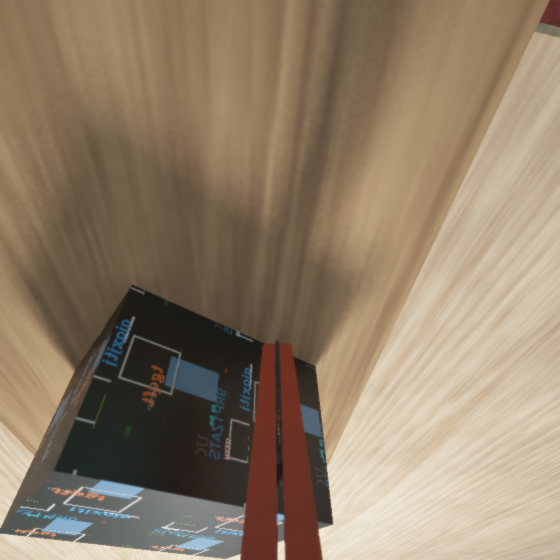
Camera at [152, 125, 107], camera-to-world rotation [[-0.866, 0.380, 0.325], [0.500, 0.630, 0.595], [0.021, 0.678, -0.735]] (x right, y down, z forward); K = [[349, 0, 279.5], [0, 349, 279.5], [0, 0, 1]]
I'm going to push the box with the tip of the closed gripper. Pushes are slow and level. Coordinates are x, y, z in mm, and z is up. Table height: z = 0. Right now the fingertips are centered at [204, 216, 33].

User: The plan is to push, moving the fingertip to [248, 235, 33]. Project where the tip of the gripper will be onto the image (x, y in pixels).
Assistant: [211, 408]

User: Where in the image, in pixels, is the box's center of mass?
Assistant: [183, 435]

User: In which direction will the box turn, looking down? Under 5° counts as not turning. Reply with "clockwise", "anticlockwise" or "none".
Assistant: none
